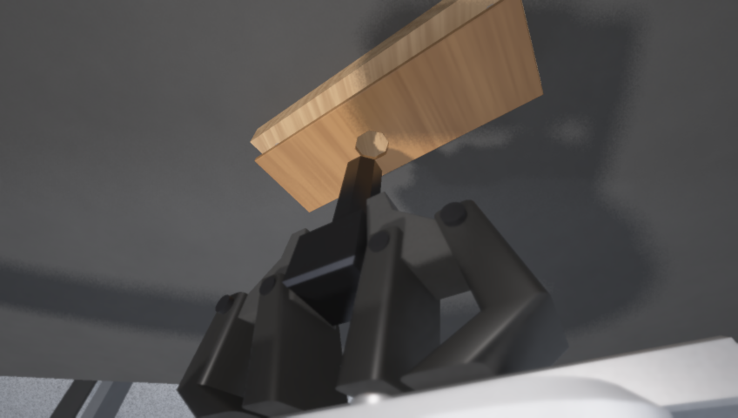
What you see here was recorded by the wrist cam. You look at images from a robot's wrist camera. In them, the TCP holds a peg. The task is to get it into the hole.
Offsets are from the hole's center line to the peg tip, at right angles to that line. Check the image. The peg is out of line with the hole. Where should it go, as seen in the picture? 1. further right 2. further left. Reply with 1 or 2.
1
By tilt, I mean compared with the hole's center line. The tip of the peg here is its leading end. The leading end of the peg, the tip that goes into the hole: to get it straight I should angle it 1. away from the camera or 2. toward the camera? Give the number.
2
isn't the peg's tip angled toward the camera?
no
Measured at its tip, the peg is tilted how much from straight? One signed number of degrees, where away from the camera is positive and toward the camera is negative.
+4°
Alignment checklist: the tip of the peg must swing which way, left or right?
left
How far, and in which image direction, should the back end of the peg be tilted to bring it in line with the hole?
5° to the right
